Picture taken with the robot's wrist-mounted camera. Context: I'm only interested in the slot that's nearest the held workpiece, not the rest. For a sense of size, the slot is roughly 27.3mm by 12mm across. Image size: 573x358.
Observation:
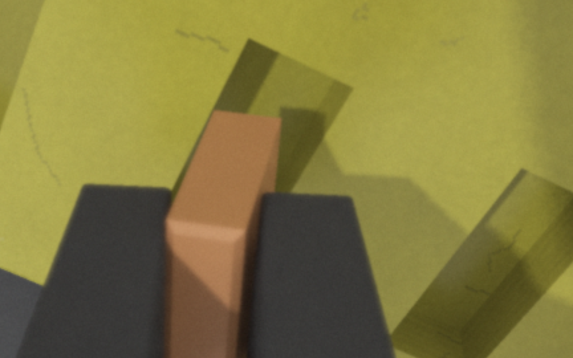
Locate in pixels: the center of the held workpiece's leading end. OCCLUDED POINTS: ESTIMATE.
(241, 207)

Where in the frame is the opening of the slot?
(242, 170)

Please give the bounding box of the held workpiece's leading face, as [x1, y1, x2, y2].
[213, 115, 274, 289]

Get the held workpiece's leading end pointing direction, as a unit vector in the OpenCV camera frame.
[0.23, -0.64, 0.74]

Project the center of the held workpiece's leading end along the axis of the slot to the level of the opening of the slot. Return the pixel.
(245, 176)

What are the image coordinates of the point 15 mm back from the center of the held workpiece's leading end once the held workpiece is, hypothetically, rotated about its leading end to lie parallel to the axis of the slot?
(230, 292)

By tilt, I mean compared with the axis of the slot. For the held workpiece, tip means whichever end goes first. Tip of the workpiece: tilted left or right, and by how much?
Right by 6°

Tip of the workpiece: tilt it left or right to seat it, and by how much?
Left by 6°

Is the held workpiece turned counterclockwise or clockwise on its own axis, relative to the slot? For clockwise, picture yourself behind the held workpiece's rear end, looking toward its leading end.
Counterclockwise

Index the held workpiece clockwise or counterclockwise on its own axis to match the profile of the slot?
Clockwise

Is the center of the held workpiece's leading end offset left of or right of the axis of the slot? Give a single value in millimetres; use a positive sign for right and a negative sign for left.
0.5

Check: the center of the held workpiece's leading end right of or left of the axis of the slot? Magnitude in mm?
Right, 0.5 mm

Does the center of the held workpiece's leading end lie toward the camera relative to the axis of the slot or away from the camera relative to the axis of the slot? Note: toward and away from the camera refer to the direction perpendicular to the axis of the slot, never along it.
Away

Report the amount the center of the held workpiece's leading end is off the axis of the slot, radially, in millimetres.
0.8 mm
